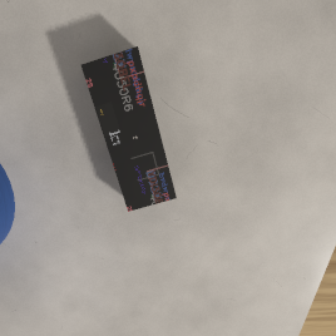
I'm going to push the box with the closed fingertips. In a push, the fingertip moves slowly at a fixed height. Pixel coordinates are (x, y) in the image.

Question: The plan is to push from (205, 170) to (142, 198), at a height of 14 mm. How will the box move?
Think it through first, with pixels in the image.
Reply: In the image, it goes mostly left.
The center of mass is at (133, 134).
The push's line passes below the center of mass.
Pushing left, below the center of mass, turns it clockwise.
Answer: It slides, and turns clockwise by about 30° (seen from above).
